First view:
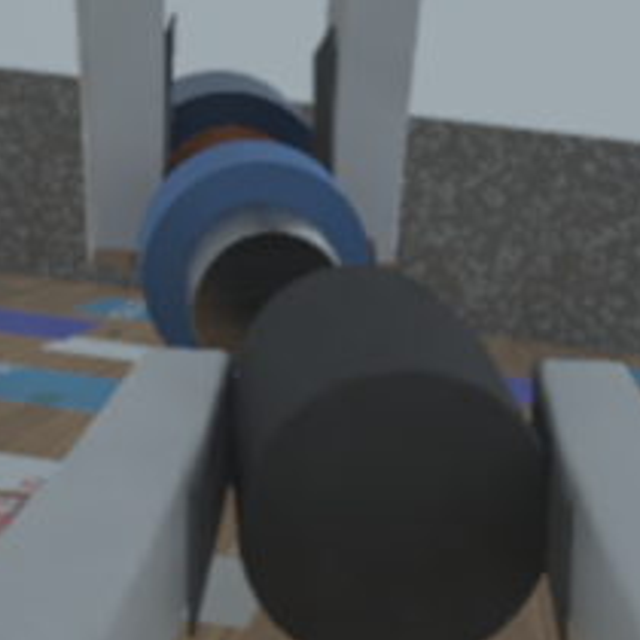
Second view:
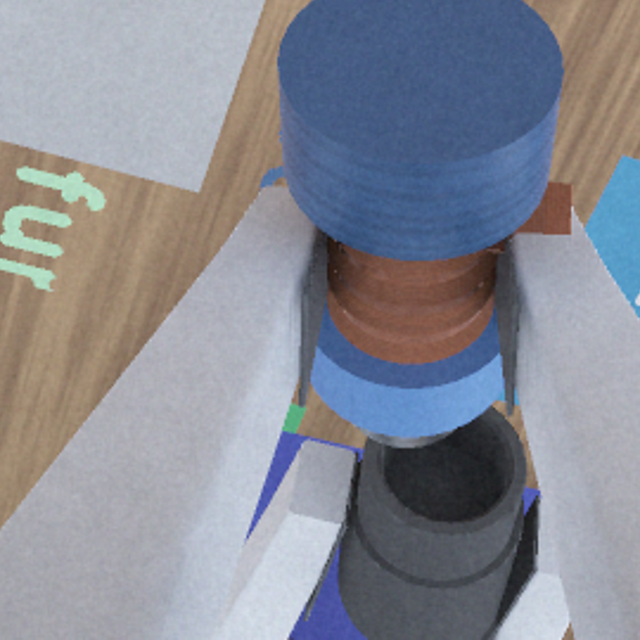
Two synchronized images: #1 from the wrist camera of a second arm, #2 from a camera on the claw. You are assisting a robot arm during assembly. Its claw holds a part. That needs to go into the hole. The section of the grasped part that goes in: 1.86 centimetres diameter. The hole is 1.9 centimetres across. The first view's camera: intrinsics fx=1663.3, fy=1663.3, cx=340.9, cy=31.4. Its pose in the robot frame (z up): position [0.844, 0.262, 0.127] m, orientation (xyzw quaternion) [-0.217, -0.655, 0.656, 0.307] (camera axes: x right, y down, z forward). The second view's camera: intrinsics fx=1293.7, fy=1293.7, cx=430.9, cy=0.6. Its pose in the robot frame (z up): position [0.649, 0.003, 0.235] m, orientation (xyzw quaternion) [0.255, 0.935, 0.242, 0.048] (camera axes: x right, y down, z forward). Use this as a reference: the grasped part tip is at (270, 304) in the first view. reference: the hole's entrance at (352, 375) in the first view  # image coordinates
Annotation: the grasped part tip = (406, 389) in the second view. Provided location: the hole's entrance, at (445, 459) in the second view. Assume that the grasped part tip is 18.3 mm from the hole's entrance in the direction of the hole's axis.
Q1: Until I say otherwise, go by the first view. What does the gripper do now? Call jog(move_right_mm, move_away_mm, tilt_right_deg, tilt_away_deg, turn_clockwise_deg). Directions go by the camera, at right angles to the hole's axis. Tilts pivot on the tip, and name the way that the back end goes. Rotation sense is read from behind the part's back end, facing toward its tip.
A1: jog(6.8, 3.7, 4, 2, 0)
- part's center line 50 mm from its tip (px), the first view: (223, 189)
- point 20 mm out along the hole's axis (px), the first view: (333, 314)
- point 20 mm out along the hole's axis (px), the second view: (463, 379)
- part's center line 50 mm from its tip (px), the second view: (417, 135)
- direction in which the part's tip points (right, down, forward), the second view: [-0.04, 0.77, 0.64]
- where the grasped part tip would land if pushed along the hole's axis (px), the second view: (393, 462)
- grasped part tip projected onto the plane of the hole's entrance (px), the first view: (281, 359)

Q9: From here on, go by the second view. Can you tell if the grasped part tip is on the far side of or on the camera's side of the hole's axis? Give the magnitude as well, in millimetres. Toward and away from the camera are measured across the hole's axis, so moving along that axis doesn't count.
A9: camera's side, 2.3 mm

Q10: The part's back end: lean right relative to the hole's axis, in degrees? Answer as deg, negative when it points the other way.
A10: -4
